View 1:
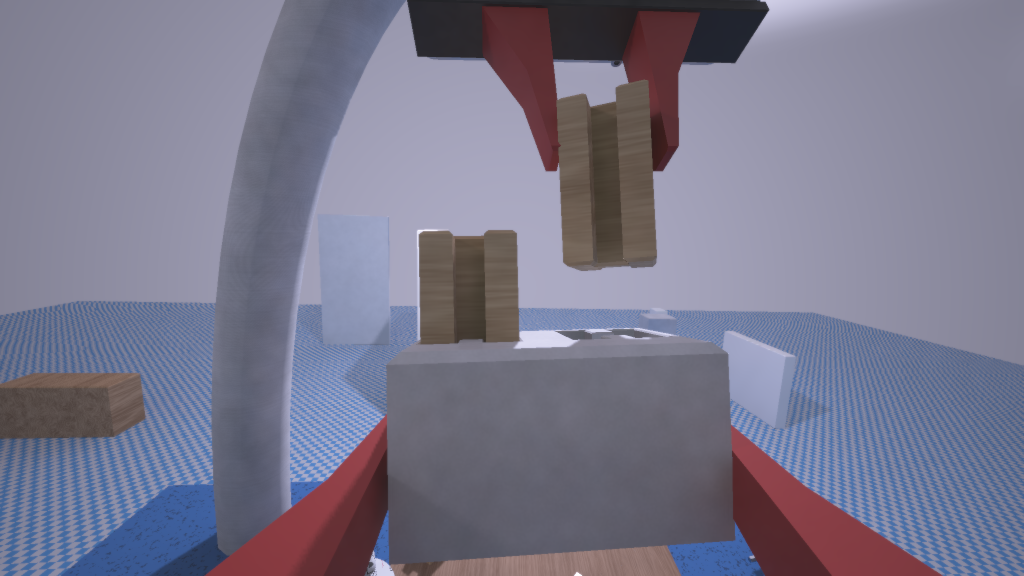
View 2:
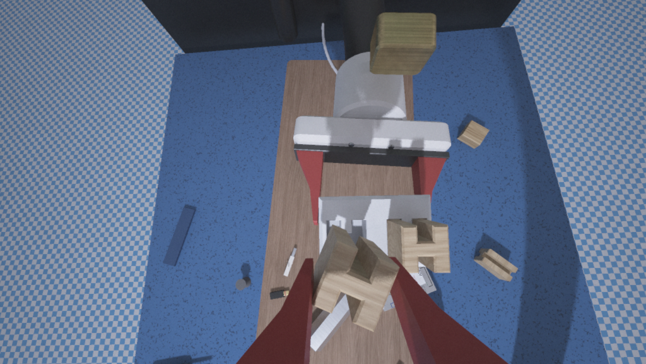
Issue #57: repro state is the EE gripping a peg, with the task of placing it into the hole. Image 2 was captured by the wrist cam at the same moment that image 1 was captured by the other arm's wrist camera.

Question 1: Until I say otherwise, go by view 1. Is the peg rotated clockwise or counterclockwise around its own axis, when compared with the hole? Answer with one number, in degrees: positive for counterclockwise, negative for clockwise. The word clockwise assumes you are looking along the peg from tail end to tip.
-24
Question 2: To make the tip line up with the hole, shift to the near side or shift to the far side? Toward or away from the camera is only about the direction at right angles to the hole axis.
Near side
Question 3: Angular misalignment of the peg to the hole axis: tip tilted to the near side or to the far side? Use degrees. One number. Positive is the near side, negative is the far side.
0
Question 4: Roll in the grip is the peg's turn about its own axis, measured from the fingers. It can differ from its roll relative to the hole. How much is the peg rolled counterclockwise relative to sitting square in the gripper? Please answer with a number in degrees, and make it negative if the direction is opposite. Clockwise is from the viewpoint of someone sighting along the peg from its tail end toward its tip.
-24
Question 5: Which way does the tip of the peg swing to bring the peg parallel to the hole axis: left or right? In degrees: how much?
1° left
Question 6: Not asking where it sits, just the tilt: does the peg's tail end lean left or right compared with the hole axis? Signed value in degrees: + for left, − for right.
+1
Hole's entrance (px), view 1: (607, 333)
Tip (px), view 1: (612, 266)
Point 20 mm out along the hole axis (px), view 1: (605, 270)
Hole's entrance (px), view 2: (346, 240)
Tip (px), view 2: (344, 253)
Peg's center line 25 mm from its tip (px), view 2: (348, 265)
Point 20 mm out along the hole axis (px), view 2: (349, 246)
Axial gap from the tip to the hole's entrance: 21.4 mm
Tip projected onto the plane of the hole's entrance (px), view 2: (341, 245)
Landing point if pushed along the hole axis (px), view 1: (614, 332)
